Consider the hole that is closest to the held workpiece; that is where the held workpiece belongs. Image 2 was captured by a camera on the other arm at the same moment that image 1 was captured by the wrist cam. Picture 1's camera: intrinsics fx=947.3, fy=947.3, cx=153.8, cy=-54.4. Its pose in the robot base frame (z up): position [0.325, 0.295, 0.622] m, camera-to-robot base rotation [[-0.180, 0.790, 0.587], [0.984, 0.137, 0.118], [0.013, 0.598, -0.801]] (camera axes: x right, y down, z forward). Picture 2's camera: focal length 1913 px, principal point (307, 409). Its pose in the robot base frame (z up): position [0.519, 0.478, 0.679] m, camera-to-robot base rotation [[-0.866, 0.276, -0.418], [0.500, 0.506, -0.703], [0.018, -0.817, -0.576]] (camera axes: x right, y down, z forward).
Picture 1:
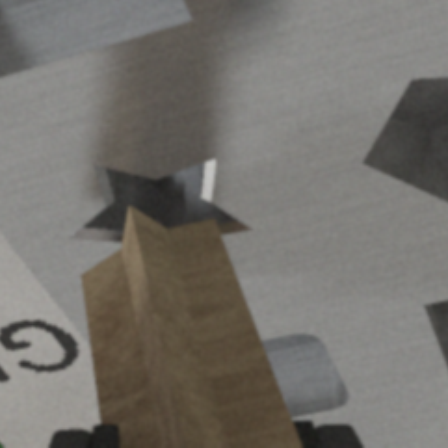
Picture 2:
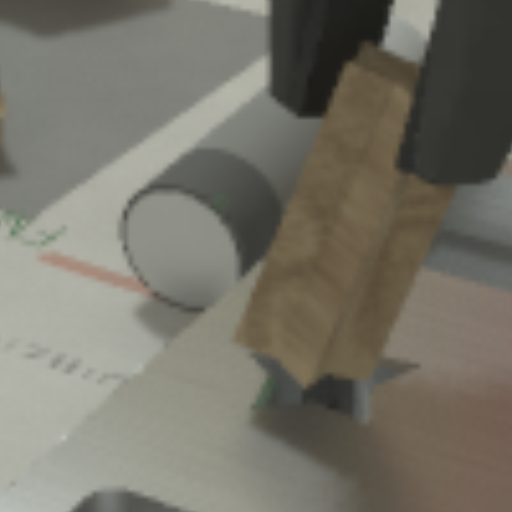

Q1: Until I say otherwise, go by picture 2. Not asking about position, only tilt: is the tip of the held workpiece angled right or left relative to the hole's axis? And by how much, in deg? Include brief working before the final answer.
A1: Tip at (298, 350)
30 mm back along its center line: (394, 127)
If it were straight, that would be at (302, 122)
The difference has a component of 92.7 px right
At about 9.0 px/mm, that's 92.7 / 9.0 = 10.3 mm
Its rear end leans asin(10.3 / 30) = 20° that way, so its tip points left
=> 20° left

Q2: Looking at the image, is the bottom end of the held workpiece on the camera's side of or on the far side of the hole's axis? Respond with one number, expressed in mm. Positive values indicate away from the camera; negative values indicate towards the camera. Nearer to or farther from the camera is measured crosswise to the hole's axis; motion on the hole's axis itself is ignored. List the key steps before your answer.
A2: Picture 2: tip at (298, 350), hole at (323, 371)
Picture 1: tip at (155, 264), hole at (159, 215)
Let g be the gap along the axis, d the offset away from picture 2's camera, and s the offset to the right in picture 2
s ≈ -3.1 mm
In picture 2 it looks 2.4 mm out along the axis: 0.83 g + 0.56 d = 2.4
In picture 1 it looks 5.8 mm out along the axis: 0.79 g - 0.41 d - 0.45 s = 5.8
Solving: g = 4.4 mm, d = -2.2 mm
=> -2.2

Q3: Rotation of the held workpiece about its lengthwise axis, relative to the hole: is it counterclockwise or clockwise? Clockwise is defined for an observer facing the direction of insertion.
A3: clockwise

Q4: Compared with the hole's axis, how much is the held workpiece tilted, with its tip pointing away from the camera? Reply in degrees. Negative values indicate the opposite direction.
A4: -7

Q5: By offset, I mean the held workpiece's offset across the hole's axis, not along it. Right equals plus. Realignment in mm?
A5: 3.1 mm

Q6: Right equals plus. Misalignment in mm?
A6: -3.1 mm
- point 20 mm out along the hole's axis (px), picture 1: (162, 371)
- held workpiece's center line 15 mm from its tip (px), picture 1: (178, 350)
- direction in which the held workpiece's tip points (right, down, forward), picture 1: [-0.16, -0.29, 0.94]
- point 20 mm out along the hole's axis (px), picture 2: (327, 227)
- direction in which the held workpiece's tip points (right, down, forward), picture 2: [-0.36, 0.82, 0.45]
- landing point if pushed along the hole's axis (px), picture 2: (298, 380)
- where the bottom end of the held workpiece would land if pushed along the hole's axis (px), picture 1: (155, 234)
